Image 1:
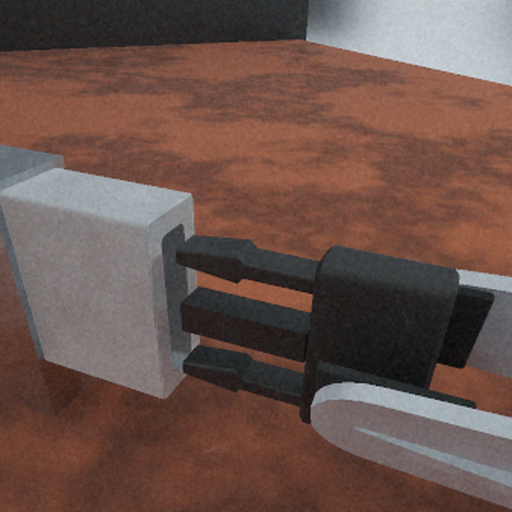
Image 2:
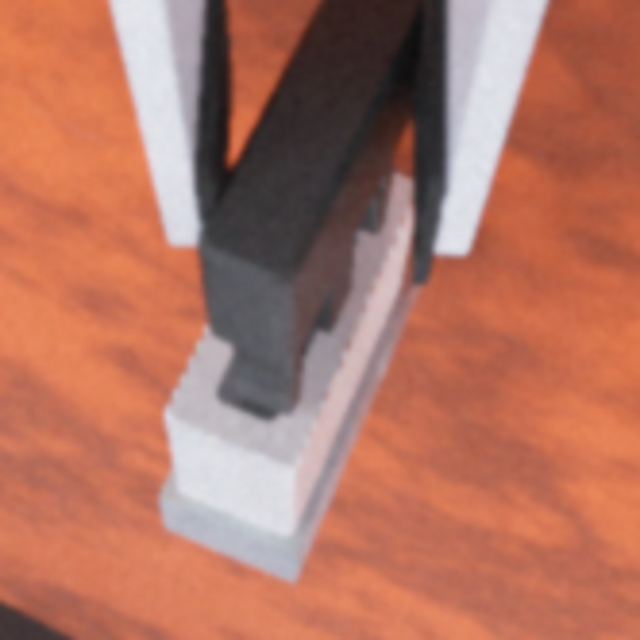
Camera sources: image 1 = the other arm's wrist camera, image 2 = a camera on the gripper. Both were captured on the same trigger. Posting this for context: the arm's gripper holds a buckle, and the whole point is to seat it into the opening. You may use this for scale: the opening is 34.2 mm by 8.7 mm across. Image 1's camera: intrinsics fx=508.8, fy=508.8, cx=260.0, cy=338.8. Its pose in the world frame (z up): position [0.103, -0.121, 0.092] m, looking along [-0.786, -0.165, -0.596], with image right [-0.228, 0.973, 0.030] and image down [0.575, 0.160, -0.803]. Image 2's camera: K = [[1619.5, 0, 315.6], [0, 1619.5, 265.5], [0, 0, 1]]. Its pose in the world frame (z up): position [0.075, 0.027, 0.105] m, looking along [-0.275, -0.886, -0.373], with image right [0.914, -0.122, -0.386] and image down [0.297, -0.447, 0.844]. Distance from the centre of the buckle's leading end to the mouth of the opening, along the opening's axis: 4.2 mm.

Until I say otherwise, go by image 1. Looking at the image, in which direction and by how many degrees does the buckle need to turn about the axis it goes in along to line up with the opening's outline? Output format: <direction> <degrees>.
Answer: counterclockwise 2
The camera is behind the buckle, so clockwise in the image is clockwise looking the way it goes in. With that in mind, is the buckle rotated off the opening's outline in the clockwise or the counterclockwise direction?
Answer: It's rotated off in the clockwise direction.
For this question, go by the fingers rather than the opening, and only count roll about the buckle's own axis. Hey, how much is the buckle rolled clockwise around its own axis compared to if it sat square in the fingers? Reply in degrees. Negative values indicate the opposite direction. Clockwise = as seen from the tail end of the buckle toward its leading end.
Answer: 23
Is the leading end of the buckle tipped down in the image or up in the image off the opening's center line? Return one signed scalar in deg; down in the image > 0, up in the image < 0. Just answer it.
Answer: 1
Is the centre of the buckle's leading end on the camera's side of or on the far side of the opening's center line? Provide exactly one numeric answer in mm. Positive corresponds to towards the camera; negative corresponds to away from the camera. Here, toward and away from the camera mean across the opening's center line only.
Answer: 3.3
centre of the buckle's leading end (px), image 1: [188, 307]
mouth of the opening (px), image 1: [178, 302]
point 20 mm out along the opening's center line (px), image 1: [263, 325]
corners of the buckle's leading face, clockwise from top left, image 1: [175, 248], [194, 233], [199, 355], [183, 374]
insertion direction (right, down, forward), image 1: [-0.92, -0.25, 0.29]
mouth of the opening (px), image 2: [296, 295]
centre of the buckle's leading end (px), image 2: [313, 302]
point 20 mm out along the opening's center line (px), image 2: [299, 231]
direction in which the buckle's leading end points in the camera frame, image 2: [-0.01, 0.40, 0.92]
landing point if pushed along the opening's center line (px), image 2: [312, 314]
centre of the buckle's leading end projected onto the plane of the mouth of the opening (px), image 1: [170, 303]
